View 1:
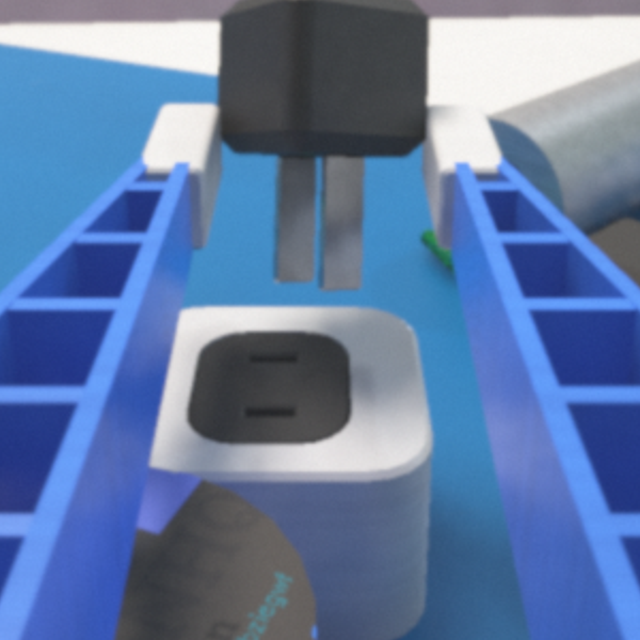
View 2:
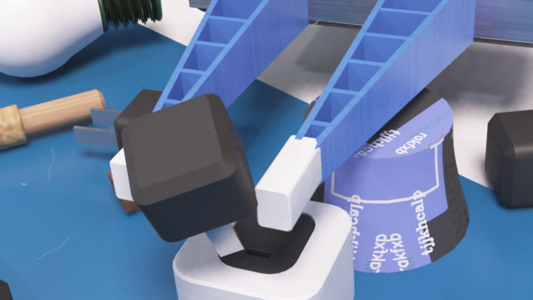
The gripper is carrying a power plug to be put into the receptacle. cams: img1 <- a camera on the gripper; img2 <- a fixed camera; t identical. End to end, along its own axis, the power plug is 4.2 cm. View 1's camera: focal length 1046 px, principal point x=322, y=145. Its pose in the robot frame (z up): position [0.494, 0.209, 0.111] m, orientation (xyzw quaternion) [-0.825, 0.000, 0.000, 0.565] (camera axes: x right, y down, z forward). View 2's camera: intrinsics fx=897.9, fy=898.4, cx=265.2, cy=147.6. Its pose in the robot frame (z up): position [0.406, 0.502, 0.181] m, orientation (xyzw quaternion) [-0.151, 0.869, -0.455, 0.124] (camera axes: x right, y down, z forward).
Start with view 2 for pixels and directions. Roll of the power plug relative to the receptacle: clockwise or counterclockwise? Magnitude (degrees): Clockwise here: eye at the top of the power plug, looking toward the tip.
32 deg counterclockwise
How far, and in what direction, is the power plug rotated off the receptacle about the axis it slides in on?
32 degrees counterclockwise
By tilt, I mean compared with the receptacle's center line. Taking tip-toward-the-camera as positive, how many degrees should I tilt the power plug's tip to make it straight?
21 degrees
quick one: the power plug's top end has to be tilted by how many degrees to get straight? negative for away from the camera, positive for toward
-21°
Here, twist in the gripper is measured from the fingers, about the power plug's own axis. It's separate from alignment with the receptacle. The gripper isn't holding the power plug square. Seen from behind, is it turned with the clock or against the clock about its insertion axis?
It's turned against the clock.
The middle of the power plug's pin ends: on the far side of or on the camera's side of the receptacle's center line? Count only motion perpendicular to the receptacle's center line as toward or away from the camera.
camera's side
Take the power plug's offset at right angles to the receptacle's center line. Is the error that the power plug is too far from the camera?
No
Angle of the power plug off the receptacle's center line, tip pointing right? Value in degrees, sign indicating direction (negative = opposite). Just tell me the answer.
+12
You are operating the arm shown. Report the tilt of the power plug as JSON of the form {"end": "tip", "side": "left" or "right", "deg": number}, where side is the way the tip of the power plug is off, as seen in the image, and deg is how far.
{"end": "tip", "side": "right", "deg": 12}
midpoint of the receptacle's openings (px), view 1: x=271, y=382
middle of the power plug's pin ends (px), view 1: x=315, y=286
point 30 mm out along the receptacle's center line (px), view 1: x=267, y=184
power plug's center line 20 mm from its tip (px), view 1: x=319, y=148
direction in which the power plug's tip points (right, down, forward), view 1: [-0.03, 1.00, -0.04]
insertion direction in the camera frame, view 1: [0.00, 0.93, 0.36]
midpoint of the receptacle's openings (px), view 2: x=267, y=237
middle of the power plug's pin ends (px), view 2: x=227, y=230
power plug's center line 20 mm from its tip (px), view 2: x=203, y=191
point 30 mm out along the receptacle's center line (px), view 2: x=258, y=145
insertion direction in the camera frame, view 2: [0.08, 0.83, 0.55]
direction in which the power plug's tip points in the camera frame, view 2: [0.25, 0.54, 0.80]
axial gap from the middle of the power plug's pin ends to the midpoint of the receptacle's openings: 9.4 mm
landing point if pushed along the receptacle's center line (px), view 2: x=230, y=258
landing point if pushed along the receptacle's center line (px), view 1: x=315, y=342
